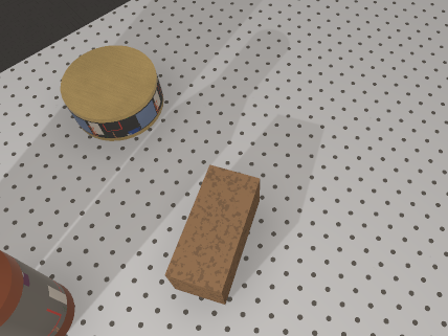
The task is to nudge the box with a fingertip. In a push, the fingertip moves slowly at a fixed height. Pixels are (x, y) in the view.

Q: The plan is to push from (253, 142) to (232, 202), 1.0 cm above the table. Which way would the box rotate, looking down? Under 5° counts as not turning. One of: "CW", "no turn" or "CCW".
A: no turn
